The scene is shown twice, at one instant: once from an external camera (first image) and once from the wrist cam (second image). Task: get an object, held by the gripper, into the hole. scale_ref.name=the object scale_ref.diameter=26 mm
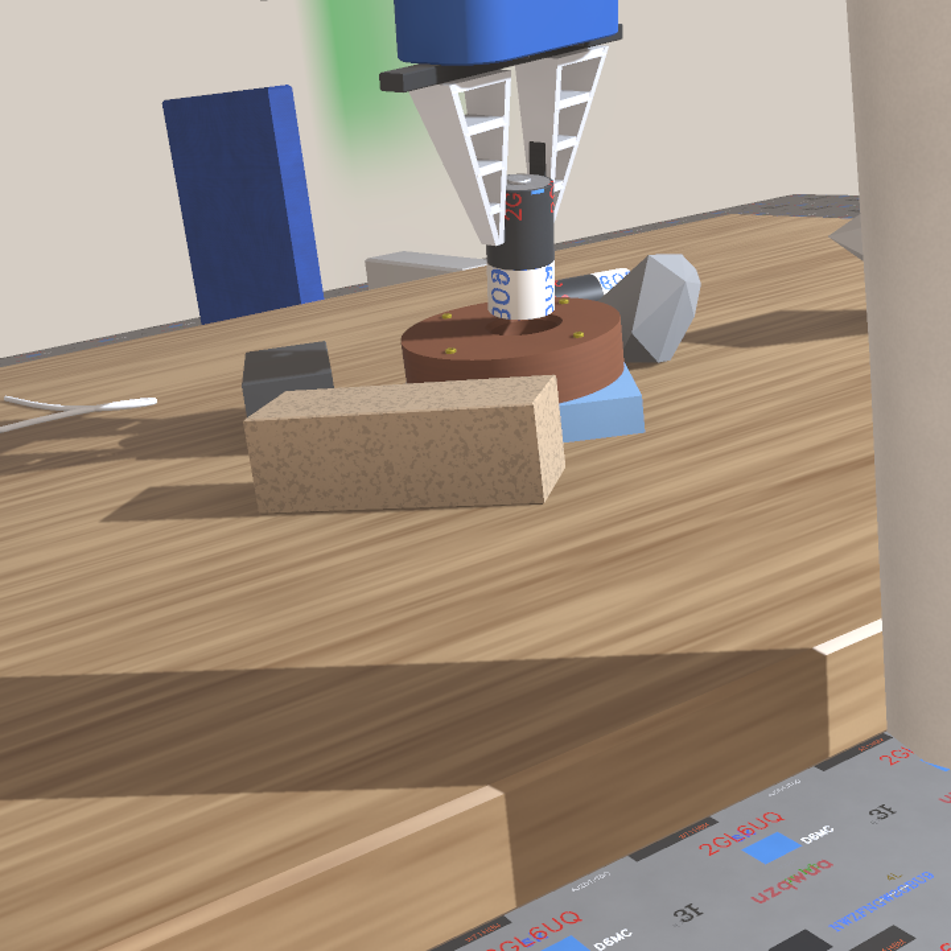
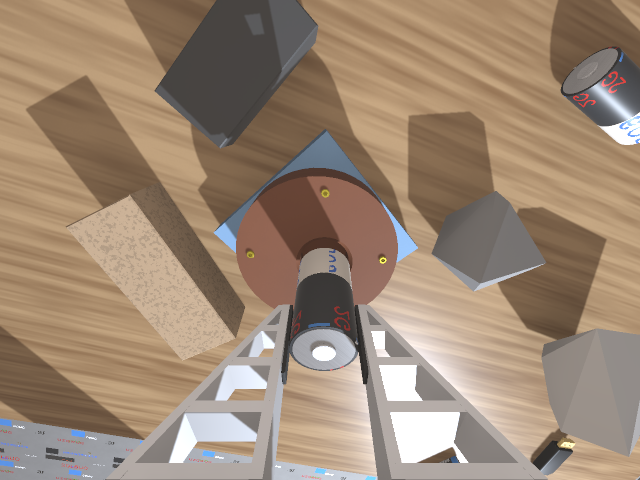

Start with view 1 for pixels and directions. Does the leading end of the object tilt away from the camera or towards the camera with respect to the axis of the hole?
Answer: Away

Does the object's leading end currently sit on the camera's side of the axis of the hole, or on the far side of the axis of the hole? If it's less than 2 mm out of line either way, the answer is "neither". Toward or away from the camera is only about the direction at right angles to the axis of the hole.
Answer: neither

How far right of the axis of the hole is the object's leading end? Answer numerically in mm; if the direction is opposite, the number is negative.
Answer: 0

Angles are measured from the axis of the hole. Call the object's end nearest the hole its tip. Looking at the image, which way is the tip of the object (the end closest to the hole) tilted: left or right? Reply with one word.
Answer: left

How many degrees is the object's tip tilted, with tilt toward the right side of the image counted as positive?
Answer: -5°
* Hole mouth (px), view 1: [523, 324]
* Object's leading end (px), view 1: [521, 309]
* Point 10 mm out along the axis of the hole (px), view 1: [520, 299]
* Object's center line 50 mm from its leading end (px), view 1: [518, 181]
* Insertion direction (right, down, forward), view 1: [0.12, 0.93, 0.36]
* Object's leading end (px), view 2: [324, 268]
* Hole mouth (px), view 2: [324, 262]
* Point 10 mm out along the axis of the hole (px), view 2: [324, 272]
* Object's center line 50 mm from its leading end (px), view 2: [323, 350]
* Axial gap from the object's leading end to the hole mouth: 6 mm
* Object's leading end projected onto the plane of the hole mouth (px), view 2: [324, 262]
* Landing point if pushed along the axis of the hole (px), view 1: [523, 324]

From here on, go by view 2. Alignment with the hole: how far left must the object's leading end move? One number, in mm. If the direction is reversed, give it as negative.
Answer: 0
